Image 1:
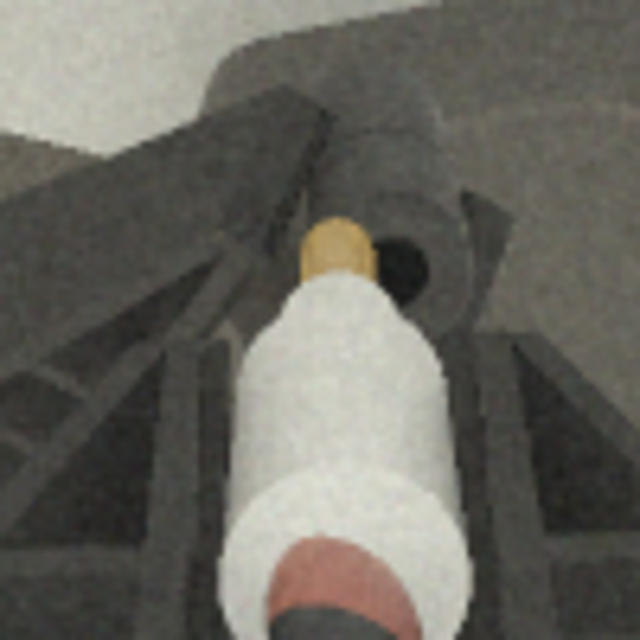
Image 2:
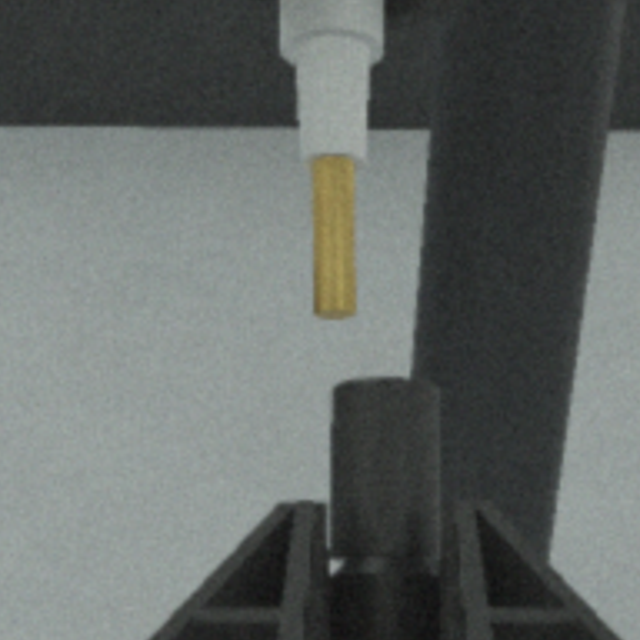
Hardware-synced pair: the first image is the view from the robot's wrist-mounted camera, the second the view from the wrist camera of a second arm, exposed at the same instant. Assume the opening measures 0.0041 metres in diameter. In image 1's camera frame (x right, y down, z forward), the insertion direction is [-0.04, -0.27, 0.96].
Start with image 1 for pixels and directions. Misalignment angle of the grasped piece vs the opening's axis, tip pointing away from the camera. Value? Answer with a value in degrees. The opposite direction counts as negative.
1

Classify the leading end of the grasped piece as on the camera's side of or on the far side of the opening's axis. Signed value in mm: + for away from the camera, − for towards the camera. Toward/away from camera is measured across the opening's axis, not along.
-4

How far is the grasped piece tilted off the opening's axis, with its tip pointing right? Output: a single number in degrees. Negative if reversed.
1
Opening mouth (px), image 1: [393, 274]
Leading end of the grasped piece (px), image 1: [337, 252]
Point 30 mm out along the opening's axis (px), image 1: [417, 457]
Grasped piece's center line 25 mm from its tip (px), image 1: [340, 399]
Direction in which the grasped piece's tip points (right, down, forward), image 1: [-0.02, -0.26, 0.97]
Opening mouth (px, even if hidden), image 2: [384, 386]
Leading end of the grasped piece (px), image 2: [334, 314]
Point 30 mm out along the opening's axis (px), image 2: [384, 62]
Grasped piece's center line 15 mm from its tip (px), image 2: [333, 154]
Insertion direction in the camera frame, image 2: [0.00, 0.98, -0.18]
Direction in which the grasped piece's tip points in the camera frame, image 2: [0.01, 0.98, -0.18]
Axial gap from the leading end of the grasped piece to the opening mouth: 7 mm
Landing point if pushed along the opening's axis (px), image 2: [334, 389]
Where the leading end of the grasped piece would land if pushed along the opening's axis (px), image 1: [335, 219]
